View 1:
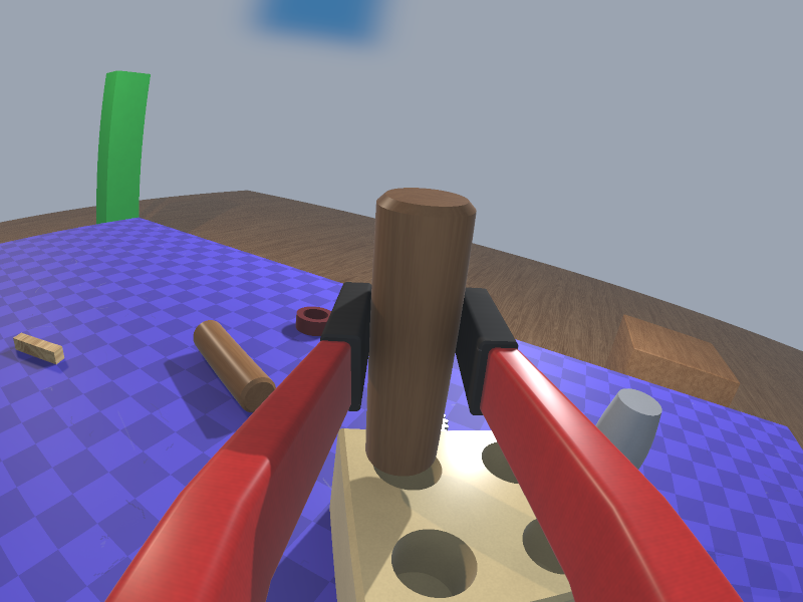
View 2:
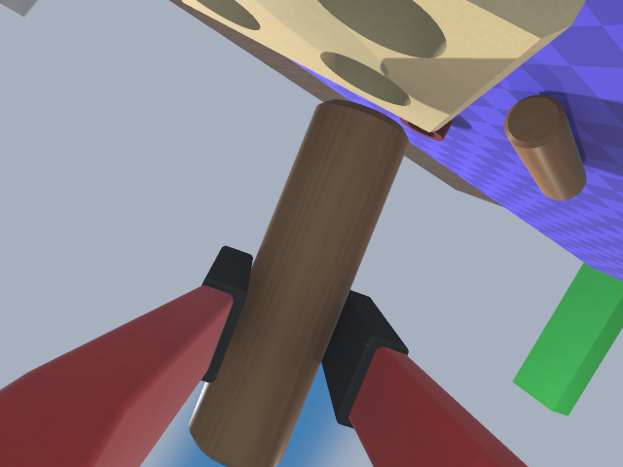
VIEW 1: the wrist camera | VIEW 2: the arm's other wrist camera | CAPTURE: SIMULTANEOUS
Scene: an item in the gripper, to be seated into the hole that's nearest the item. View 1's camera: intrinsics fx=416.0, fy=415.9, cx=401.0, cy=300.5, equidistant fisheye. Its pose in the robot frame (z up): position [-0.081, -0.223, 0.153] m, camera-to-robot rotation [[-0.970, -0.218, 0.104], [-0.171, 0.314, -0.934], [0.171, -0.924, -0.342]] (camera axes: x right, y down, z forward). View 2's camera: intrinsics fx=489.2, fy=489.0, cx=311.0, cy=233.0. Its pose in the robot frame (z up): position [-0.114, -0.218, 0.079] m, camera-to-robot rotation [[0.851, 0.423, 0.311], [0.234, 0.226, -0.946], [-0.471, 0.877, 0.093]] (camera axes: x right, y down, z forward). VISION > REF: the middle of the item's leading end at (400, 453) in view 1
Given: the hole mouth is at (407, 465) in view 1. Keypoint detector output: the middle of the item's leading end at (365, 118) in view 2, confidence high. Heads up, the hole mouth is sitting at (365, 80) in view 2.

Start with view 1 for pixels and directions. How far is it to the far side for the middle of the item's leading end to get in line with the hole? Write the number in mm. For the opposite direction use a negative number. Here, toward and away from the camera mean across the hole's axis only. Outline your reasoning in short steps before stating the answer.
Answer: View 1: leading end at (400, 453), hole at (407, 465)
View 2: leading end at (365, 118), hole at (365, 80)
Let g be the gap along the axis, d the offset away from view 1's camera, and s the offset to the right in view 1
s ≈ -3.4 mm
In view 1 it looks 3.5 mm out along the axis: 0.74 g + 0.67 d + 0.01 s = 3.5
In view 2 it looks 7.7 mm out along the axis: 0.98 g + 0.21 d - 0.06 s = 7.7
Solving: g = 8.5 mm, d = -4.2 mm
=> 4.2
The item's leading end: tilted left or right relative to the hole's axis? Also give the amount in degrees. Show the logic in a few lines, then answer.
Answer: Leading end at (400, 453)
50 mm back along its center line: (414, 327)
If it were straight, that would be at (430, 320)
The difference has a component of 13.9 px left
At about 3.59 px/mm, that's 13.9 / 3.59 = 3.9 mm
Its rear end leans asin(3.9 / 50) = 4° that way, so its leading end points right
=> 4° right
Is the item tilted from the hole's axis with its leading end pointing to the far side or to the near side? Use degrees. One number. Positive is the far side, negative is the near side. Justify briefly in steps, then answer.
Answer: If it were straight, the item would be seen about 49° from end-on
It's seen about 43° from end-on
Its rear end leans 49 - 43 = 6° to the near side, so its leading end points to the far side
=> 6
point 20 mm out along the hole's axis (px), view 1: (418, 422)
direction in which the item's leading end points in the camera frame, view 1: [-0.07, 0.89, 0.45]
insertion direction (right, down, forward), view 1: [-0.17, 0.92, 0.34]
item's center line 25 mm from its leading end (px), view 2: (326, 213)
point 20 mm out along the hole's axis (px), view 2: (327, 152)
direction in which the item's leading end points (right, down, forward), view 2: [0.37, -0.93, 0.00]
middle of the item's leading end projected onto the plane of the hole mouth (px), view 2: (382, 85)
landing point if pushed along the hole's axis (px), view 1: (396, 470)
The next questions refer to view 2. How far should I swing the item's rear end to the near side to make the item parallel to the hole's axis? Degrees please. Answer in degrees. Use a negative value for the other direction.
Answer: -6
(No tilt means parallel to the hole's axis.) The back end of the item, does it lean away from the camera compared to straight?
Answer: No
